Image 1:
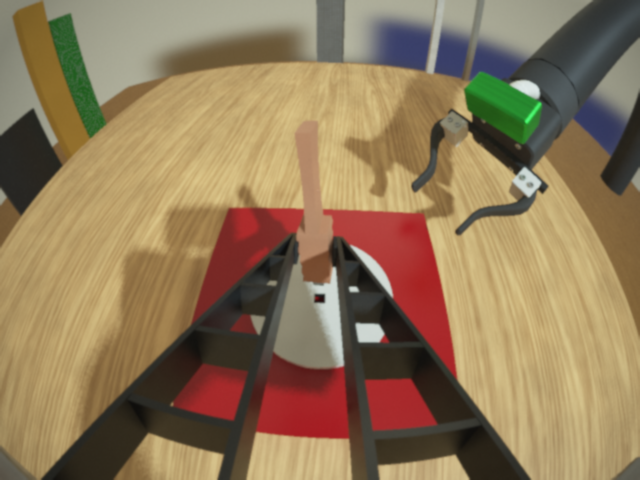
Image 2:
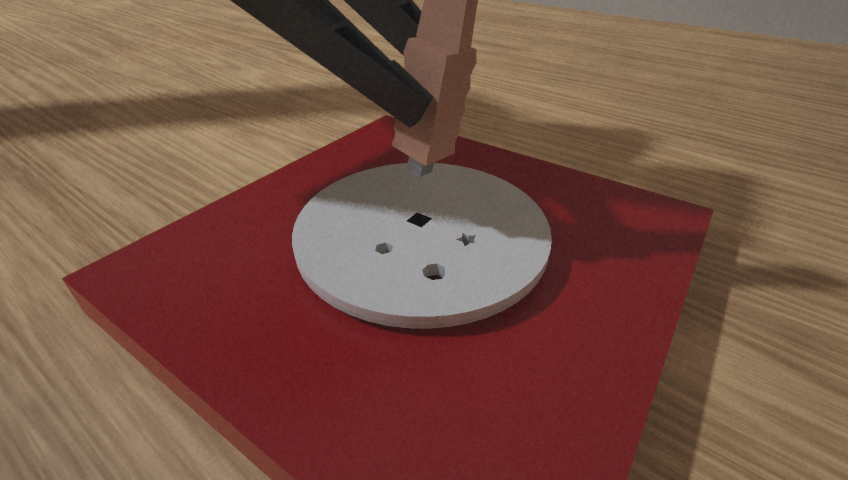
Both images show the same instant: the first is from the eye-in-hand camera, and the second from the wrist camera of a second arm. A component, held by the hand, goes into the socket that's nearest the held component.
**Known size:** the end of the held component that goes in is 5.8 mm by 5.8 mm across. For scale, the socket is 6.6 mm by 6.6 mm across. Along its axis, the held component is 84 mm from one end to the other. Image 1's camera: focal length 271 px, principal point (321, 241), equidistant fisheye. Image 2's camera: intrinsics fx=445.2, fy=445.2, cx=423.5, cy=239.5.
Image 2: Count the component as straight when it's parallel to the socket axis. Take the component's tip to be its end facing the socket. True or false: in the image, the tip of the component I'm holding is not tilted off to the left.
False

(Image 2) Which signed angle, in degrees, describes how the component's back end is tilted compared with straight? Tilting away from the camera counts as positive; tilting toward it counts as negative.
-3°
